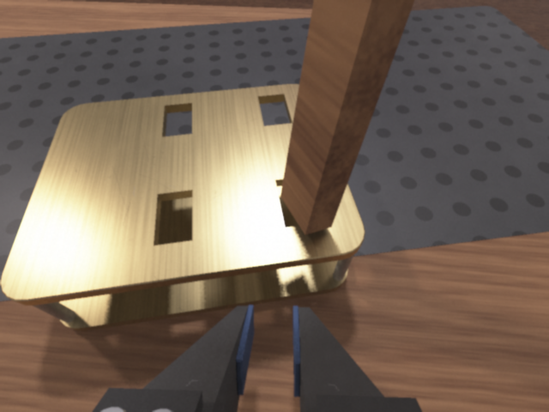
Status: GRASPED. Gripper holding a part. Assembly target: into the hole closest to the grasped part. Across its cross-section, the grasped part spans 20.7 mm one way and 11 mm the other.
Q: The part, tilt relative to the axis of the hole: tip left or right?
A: Left
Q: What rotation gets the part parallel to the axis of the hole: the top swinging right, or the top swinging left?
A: Left
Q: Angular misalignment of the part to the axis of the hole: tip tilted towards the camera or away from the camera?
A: Towards
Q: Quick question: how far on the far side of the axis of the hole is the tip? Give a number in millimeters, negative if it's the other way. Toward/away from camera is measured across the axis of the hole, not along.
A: -6.2
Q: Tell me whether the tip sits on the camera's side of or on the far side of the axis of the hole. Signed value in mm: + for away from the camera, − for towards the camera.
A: -6.2
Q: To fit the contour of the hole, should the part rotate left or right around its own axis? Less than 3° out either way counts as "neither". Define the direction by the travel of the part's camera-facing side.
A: Left
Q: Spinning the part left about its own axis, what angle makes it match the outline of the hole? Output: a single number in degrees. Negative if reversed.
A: 15
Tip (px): (304, 210)
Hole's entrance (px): (296, 200)
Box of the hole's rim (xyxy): [274, 175, 321, 227]
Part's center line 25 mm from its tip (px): (319, 156)
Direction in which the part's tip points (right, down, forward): [-0.11, 0.71, 0.70]
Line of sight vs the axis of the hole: 37°
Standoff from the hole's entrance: 2.2 mm
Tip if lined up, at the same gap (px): (297, 196)
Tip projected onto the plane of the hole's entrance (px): (304, 214)
